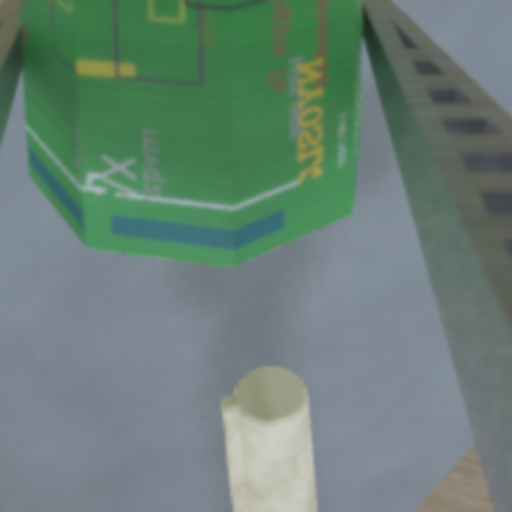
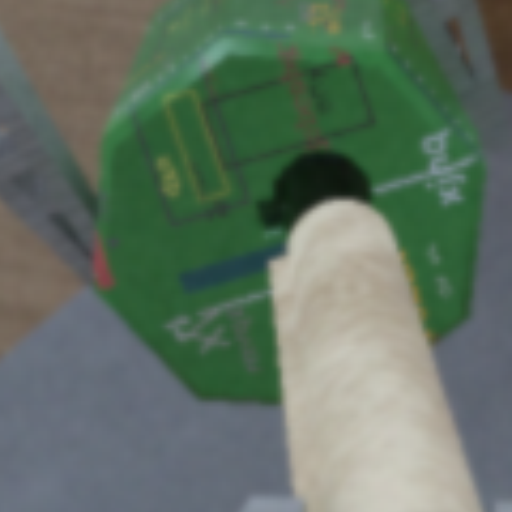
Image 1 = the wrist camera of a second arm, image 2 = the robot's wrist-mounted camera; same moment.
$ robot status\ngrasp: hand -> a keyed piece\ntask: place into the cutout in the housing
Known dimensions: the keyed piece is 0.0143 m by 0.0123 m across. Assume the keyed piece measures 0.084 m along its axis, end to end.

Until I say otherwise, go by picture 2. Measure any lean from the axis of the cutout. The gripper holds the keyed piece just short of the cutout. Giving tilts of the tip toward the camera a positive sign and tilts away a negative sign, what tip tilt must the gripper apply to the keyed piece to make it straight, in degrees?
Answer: +2°
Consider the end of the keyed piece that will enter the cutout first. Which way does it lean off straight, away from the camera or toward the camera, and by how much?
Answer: Away from the camera, 2°
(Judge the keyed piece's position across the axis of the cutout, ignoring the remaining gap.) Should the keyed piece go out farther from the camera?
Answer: Yes
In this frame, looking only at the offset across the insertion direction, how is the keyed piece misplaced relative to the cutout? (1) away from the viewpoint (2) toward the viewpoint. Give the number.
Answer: 2
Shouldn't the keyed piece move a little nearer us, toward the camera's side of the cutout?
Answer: No
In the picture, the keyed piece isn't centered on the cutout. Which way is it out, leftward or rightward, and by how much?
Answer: Rightward, 2.3 mm
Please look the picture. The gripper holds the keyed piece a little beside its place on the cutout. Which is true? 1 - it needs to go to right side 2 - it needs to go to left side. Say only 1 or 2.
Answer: 2
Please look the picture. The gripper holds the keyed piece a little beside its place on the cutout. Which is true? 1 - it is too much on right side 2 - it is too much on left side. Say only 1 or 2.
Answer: 1
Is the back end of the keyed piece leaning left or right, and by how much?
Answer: Right, 4°
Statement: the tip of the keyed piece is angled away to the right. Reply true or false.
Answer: false
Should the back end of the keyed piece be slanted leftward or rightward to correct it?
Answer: It should be slanted leftward.
